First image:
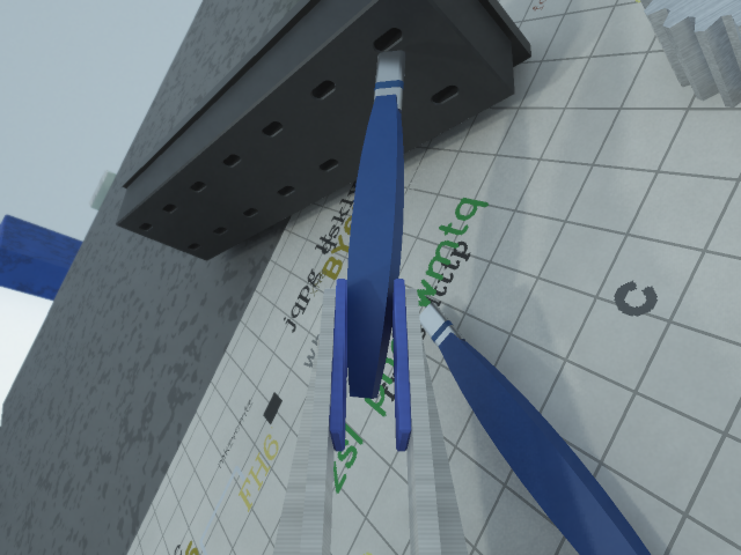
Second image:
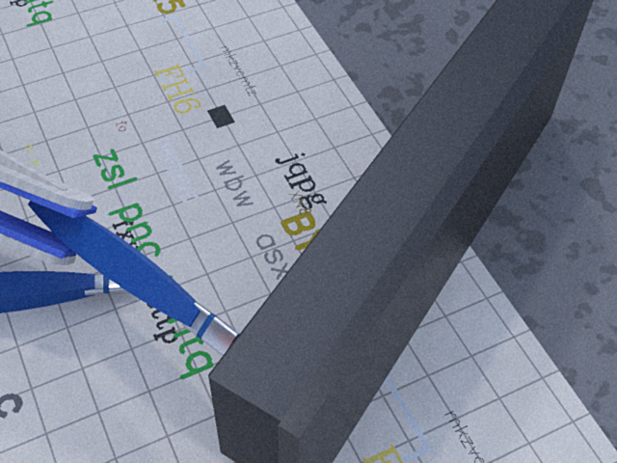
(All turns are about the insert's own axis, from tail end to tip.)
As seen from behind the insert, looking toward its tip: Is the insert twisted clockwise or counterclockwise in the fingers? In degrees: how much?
16.4 deg counterclockwise
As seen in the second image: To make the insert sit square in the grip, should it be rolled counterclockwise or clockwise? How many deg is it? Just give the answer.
16.4 deg counterclockwise
